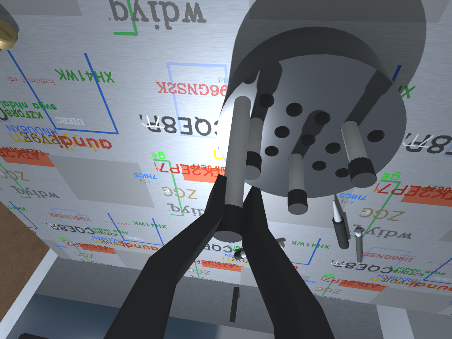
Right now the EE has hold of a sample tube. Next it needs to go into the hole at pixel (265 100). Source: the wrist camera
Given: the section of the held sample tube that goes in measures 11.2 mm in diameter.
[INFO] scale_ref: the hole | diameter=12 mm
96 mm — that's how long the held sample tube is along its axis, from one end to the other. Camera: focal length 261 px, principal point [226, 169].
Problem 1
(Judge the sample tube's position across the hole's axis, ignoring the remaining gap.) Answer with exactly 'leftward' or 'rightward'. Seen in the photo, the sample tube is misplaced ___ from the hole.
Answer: leftward
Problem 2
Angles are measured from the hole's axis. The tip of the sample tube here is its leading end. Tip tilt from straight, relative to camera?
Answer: 8° toward the camera.
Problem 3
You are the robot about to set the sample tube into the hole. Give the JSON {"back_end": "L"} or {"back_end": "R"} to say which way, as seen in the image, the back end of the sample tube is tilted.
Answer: {"back_end": "R"}
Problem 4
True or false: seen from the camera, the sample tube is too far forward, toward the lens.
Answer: True
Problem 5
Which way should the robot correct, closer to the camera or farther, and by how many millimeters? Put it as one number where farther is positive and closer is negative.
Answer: +5.3 mm
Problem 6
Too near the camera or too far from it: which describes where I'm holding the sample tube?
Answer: Too near the camera.
